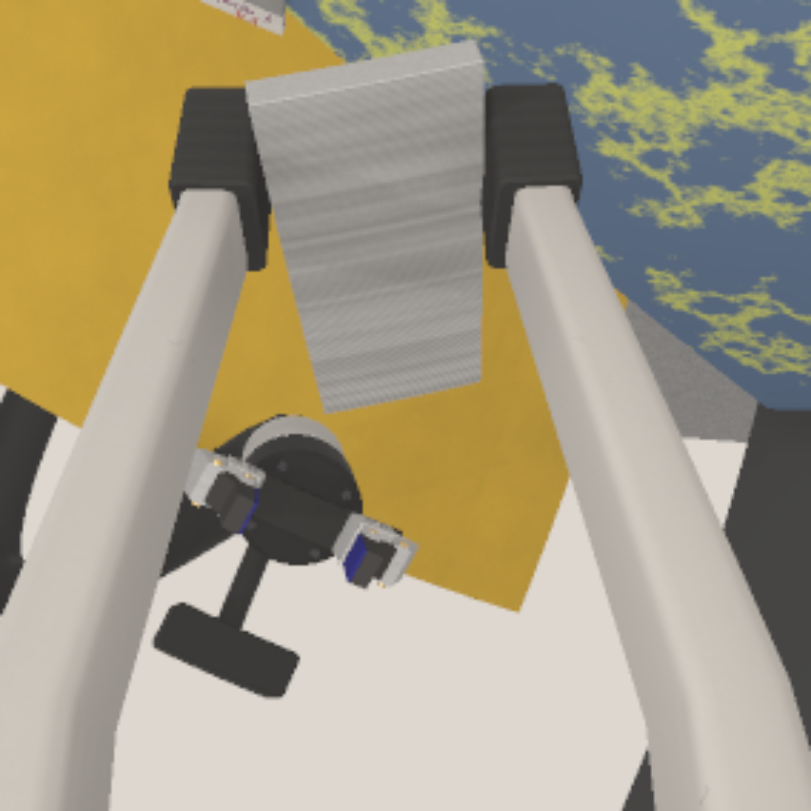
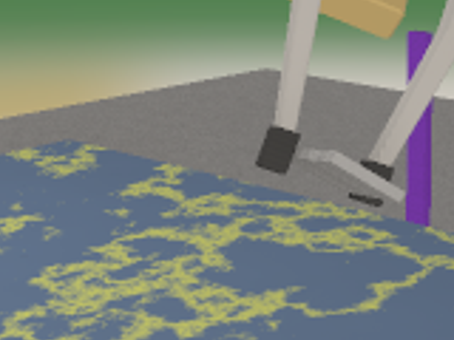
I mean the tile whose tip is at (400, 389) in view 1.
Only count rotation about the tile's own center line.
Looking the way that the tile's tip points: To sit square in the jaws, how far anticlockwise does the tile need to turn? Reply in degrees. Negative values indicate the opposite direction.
-11

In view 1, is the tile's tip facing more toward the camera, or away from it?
Away

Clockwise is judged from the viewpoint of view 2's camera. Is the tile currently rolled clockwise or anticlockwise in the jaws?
Clockwise

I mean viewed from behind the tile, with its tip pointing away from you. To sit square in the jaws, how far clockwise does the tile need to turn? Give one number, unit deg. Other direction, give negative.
+11

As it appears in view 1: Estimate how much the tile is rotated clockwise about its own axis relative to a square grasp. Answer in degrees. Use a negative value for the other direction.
-11
